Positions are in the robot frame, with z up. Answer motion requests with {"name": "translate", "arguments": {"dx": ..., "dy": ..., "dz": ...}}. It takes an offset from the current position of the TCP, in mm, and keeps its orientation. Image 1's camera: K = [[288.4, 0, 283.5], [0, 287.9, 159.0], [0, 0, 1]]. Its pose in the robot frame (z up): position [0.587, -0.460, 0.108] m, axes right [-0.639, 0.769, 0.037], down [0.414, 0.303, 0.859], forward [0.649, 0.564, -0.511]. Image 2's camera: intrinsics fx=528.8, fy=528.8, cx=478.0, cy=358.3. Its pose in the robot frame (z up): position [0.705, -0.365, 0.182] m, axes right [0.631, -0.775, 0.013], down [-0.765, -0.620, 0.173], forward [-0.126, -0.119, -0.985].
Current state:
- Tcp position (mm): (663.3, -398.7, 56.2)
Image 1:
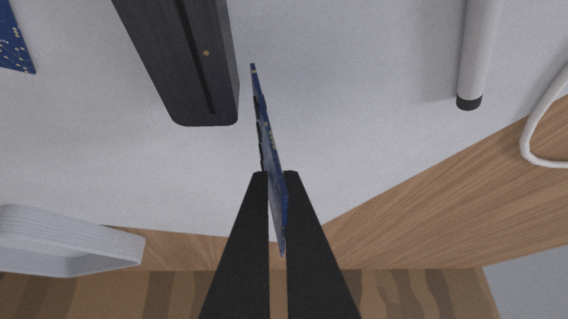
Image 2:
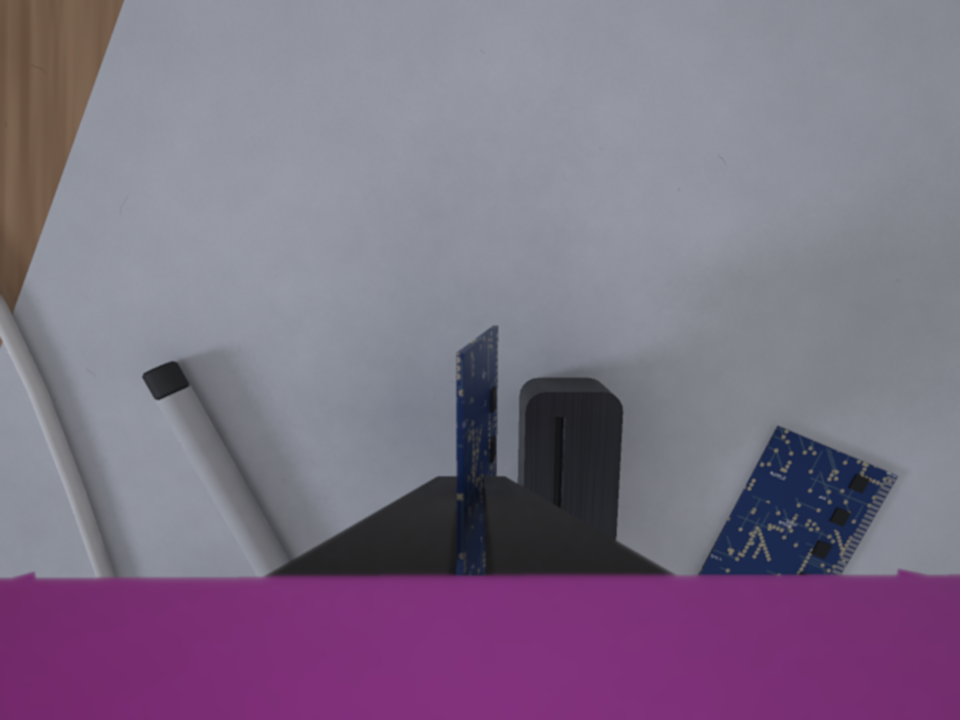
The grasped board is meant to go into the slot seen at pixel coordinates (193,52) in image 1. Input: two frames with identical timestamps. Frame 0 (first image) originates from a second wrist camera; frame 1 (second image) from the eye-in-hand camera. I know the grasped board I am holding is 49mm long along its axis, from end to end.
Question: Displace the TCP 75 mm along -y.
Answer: {"name": "translate", "arguments": {"dx": 0.0, "dy": -75.0, "dz": 0.0}}
